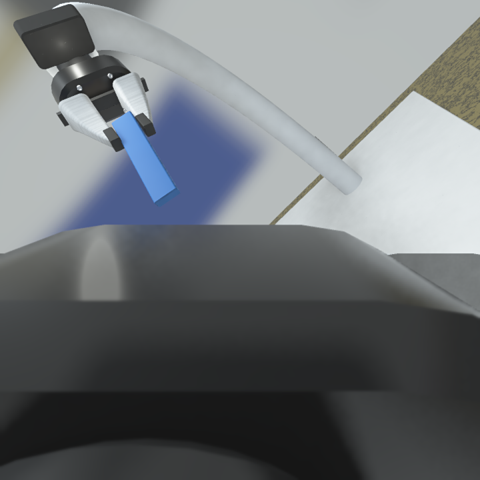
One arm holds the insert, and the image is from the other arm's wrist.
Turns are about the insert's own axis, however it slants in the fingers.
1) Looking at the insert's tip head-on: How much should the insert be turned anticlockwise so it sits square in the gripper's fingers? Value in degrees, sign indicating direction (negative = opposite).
-16
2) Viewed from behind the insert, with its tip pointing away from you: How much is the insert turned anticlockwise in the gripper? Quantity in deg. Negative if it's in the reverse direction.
-16
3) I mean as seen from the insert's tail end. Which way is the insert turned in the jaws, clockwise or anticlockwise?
clockwise
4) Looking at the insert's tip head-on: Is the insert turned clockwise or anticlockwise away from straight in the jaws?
anticlockwise
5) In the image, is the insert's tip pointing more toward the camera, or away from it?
toward
